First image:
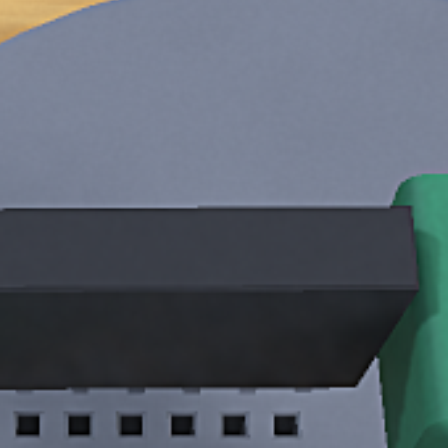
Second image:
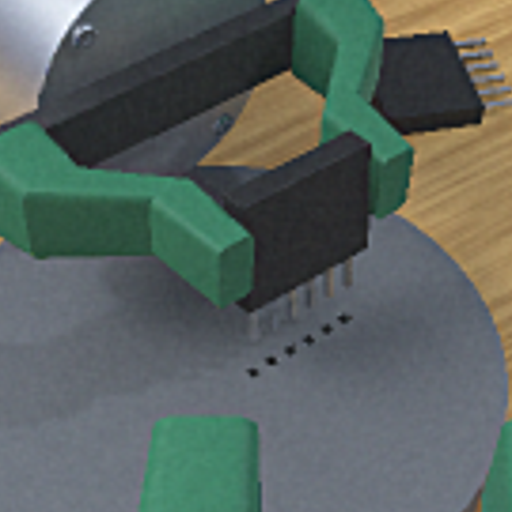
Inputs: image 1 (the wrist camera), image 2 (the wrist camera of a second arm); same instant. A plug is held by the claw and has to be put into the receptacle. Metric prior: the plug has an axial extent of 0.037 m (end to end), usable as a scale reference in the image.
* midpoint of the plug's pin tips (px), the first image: [163, 385]
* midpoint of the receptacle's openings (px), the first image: [157, 424]
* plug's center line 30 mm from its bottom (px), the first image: [179, 279]
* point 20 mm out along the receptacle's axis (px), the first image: [168, 340]
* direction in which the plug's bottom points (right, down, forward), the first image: [0.02, 0.34, 0.94]
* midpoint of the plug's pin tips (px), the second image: [301, 311]
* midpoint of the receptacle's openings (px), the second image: [300, 344]
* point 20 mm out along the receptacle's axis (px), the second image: [305, 281]
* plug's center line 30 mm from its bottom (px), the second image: [298, 195]
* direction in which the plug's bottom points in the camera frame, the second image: [0.03, 0.64, 0.77]
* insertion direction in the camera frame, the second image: [-0.05, 0.55, 0.83]
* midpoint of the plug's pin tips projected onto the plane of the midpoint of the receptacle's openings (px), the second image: [298, 343]
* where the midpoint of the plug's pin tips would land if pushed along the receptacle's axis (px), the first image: [157, 426]
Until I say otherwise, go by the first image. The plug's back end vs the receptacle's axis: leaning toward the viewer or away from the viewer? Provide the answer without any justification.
toward
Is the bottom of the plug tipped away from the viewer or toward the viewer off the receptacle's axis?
away
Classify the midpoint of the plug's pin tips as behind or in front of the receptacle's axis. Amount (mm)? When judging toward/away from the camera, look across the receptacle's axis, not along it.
0 mm
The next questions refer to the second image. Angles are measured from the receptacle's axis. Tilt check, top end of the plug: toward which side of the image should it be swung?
Right
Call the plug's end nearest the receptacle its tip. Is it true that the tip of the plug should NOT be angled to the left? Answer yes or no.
no
